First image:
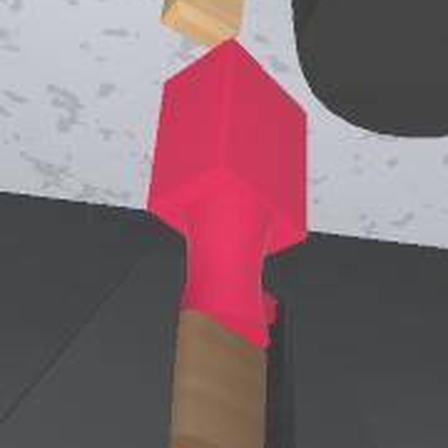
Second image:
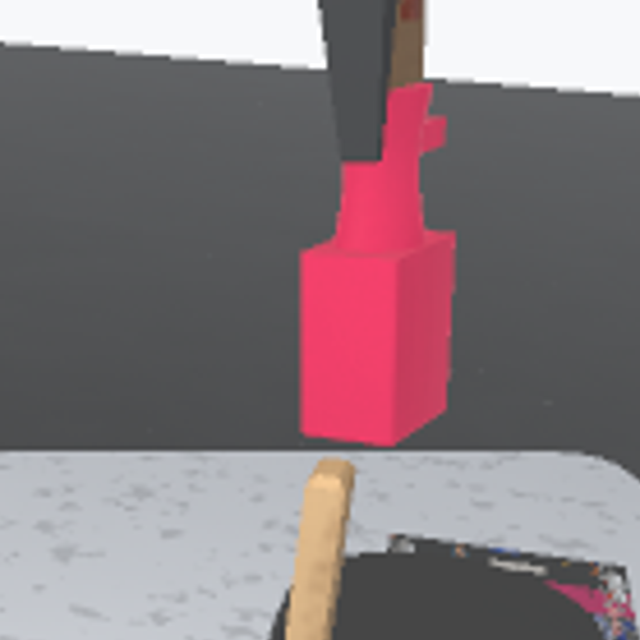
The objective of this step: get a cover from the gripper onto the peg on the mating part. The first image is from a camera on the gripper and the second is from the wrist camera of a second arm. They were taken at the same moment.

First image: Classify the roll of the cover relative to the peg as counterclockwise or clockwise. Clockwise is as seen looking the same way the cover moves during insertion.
clockwise

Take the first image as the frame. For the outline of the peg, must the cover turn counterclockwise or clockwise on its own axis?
counterclockwise

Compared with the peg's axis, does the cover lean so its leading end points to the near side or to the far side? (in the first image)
far side

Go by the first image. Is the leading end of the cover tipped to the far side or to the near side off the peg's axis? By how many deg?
far side, 7°

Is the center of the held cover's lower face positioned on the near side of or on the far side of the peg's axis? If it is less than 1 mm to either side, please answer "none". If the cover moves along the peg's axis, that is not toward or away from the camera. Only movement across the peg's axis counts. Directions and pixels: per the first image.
far side

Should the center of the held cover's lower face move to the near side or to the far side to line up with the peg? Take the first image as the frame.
near side

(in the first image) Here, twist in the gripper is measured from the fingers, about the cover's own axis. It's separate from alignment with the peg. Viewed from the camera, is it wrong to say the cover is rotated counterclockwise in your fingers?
Yes

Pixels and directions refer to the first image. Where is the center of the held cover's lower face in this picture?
(236, 98)

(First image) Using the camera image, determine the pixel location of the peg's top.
(198, 34)

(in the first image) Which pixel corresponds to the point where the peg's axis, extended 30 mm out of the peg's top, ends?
(170, 203)

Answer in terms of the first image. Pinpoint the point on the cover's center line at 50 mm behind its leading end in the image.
(216, 384)

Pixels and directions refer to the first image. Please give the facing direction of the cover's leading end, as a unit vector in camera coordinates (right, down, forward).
[0.07, -0.87, 0.49]

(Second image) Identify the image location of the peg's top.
(332, 467)

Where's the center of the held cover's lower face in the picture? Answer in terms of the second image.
(375, 422)

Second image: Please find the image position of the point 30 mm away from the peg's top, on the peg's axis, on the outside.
(364, 243)

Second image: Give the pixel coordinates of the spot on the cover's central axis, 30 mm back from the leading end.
(380, 199)

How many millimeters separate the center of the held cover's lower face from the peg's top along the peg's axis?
4.3 mm

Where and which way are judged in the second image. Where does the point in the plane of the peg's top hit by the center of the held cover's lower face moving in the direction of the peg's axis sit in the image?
(370, 450)

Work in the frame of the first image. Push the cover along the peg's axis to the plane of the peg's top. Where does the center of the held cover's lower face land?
(239, 77)
